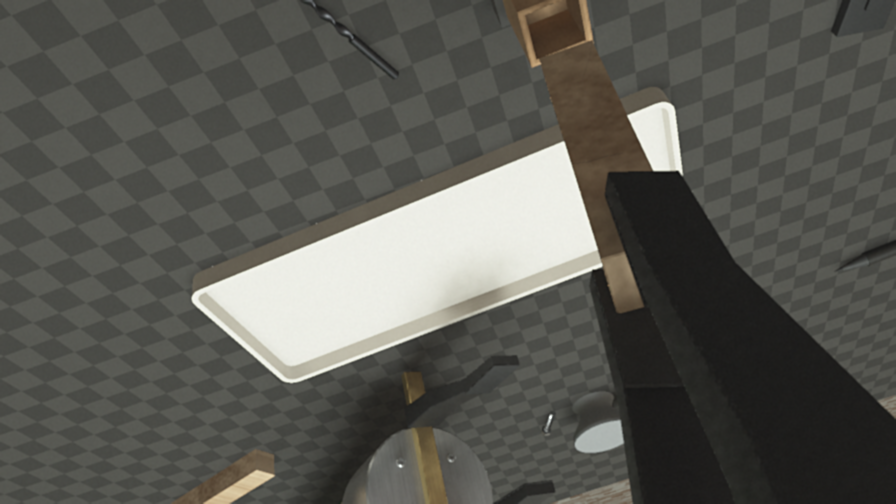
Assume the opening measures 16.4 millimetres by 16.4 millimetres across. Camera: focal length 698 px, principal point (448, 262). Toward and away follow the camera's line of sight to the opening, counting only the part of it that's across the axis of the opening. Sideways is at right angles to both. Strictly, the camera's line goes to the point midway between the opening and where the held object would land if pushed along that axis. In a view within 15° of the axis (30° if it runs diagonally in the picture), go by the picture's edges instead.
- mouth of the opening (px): (557, 29)
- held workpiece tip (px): (571, 72)
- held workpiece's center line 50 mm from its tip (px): (607, 168)
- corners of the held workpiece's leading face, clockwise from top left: (538, 58), (591, 39), (602, 87), (552, 104)
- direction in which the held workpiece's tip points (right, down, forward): [-0.03, -0.64, 0.77]
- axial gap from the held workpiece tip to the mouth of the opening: 22.6 mm
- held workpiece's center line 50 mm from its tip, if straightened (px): (637, 193)
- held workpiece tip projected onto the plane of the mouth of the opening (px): (548, 30)

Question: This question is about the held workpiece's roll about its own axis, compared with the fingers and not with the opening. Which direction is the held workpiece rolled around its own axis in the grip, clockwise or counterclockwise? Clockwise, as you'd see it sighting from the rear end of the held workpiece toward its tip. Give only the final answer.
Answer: counterclockwise

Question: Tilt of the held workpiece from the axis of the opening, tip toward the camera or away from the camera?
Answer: away

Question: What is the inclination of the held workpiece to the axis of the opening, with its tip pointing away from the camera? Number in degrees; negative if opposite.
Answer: 13

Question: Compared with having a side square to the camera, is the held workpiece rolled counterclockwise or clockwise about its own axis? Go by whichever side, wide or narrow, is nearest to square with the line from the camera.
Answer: clockwise

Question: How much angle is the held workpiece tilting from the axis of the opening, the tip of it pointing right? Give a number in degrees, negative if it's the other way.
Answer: 3

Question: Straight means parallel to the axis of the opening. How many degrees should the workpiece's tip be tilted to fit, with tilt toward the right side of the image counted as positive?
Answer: -3°
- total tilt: 13°
